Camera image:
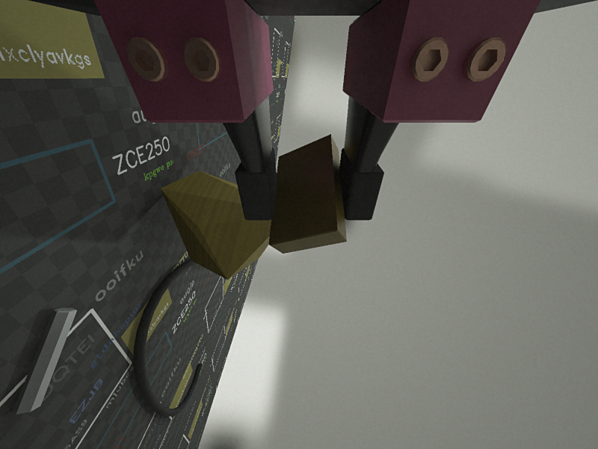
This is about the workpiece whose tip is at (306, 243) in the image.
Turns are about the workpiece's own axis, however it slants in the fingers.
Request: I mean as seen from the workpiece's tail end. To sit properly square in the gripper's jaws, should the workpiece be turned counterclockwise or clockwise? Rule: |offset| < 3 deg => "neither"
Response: Counterclockwise
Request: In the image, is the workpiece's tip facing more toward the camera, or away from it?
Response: Toward
